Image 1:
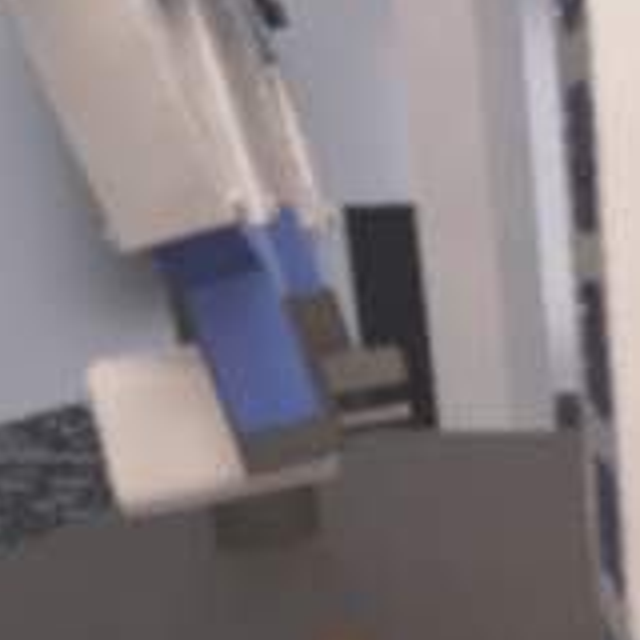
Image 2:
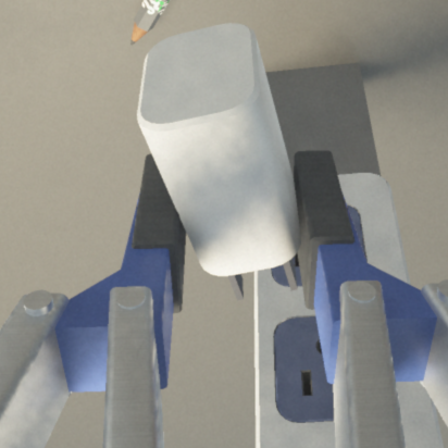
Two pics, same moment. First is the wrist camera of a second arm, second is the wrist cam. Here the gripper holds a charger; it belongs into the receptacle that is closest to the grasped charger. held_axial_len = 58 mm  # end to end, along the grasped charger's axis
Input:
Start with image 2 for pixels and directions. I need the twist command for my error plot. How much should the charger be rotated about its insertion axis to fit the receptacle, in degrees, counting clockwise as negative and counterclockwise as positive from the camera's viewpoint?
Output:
-3°
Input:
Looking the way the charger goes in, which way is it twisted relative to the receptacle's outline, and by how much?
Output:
Counterclockwise, 3°
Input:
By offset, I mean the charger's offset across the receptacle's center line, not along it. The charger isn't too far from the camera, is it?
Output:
Yes, it is.
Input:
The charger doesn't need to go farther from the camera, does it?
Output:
No, it doesn't.
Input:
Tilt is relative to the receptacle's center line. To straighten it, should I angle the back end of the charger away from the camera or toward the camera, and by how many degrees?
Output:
Toward the camera, 4 degrees
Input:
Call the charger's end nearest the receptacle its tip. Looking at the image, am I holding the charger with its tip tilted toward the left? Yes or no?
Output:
No
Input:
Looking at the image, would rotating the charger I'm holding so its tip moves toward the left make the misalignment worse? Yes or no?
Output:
No
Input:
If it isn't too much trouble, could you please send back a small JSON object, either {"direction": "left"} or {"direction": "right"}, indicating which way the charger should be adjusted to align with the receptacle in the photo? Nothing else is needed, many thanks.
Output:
{"direction": "right"}
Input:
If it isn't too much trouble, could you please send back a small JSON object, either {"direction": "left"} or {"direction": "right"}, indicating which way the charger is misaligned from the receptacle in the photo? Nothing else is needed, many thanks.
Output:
{"direction": "left"}
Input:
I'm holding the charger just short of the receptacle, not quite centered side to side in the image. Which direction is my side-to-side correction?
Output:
Rightward.
